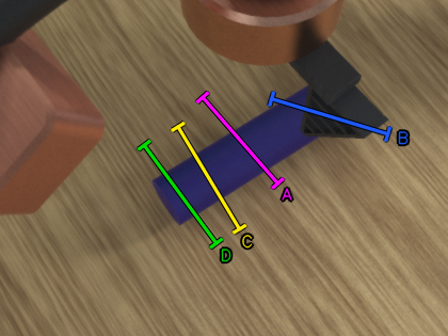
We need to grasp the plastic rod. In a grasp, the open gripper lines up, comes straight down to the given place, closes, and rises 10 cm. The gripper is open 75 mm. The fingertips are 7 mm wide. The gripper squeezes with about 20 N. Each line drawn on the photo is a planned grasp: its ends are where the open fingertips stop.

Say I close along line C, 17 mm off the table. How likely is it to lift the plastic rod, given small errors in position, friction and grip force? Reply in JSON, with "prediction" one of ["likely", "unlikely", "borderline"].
{"prediction": "likely"}
